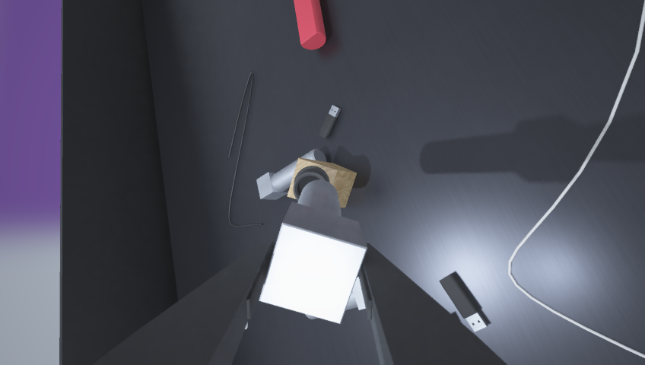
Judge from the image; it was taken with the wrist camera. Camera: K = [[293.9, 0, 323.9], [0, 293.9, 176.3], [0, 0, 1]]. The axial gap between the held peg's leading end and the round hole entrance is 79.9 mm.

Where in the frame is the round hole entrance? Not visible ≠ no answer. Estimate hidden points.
(310, 189)
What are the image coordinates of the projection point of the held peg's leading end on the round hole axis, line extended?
(304, 213)
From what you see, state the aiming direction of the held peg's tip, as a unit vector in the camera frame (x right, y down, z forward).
[0.01, -0.17, 0.99]
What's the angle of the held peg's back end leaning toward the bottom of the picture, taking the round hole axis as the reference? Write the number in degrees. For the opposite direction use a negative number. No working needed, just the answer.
0.0
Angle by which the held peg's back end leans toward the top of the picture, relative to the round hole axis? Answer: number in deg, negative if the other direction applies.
0.0
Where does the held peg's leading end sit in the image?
(319, 197)
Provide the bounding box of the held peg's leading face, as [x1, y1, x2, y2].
[303, 182, 335, 212]
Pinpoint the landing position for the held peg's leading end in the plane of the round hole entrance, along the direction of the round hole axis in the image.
(321, 177)
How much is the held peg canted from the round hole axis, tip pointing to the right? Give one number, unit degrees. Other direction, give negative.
0.0
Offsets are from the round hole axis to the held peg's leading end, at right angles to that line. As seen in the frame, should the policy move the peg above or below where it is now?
Below
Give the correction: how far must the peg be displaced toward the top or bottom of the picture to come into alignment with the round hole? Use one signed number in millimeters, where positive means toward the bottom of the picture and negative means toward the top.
+11.4 mm
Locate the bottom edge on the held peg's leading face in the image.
(319, 213)
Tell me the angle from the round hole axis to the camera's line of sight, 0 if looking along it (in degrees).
12.6 degrees
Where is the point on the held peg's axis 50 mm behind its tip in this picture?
(317, 220)
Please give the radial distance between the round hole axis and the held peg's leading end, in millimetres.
15.5 mm
